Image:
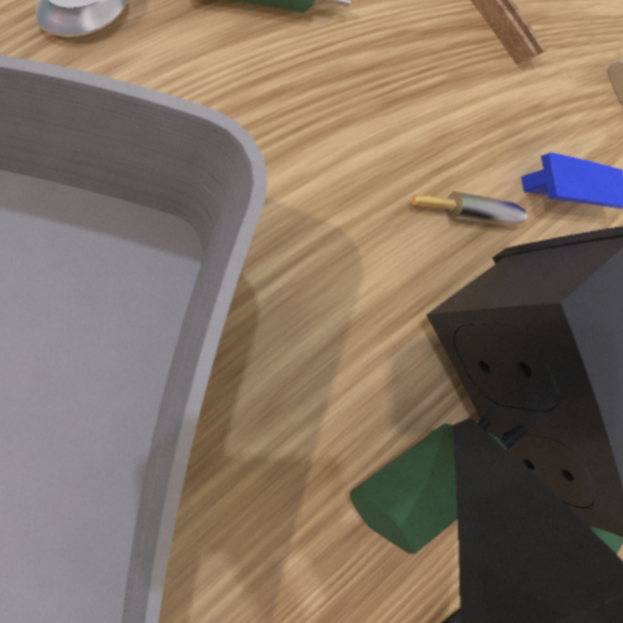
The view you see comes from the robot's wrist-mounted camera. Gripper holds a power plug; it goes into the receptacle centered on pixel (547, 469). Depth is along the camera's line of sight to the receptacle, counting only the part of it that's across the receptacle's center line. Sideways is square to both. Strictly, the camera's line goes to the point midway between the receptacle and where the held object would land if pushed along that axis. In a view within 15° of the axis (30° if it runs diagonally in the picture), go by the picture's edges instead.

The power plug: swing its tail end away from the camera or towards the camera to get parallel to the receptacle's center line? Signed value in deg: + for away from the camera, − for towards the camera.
4

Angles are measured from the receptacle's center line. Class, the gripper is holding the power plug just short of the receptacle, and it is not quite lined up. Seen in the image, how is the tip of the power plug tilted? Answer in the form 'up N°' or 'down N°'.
down 4°

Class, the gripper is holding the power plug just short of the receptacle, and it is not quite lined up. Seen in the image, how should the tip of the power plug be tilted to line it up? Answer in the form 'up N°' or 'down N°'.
up 4°

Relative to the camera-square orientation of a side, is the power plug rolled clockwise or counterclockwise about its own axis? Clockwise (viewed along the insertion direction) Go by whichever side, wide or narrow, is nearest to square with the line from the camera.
Clockwise

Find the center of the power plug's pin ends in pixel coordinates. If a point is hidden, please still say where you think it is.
(504, 424)

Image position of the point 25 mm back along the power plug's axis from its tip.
(454, 464)

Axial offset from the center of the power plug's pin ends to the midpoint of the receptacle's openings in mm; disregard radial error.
1.7 mm

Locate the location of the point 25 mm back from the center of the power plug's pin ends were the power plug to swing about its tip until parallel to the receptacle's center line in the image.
(457, 469)

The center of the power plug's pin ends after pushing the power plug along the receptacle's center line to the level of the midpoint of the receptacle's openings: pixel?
(507, 421)

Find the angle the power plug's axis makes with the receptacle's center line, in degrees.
6°
